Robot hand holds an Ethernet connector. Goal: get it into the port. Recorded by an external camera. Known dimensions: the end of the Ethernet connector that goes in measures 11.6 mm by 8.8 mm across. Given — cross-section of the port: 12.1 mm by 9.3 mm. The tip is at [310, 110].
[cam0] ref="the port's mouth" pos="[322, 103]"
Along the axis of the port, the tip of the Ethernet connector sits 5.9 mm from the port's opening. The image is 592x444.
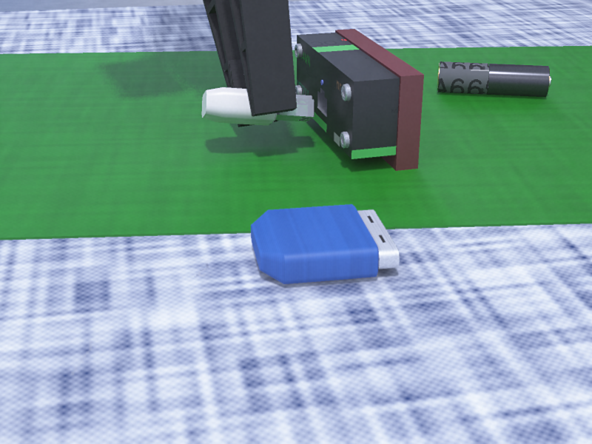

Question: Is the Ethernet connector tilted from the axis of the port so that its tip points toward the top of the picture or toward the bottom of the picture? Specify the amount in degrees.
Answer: Down, 8 degrees
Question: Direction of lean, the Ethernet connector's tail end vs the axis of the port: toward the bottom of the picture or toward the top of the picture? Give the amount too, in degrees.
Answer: Up, 8 degrees
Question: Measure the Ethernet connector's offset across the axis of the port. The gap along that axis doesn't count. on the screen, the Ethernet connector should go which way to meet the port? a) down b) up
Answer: b
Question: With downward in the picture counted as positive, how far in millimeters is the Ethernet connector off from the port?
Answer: +2.4 mm
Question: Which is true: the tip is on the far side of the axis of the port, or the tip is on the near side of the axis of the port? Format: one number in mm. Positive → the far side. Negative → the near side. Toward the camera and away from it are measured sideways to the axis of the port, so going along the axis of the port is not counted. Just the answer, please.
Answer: -3.5
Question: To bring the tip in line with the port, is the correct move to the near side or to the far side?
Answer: Far side
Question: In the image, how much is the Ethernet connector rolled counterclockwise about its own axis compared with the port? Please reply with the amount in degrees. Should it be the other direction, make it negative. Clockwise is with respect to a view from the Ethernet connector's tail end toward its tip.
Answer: 27
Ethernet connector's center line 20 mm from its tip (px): [259, 107]
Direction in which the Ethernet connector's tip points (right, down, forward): [0.97, 0.04, 0.22]
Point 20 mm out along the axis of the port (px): [272, 107]
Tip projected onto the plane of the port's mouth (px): [325, 109]
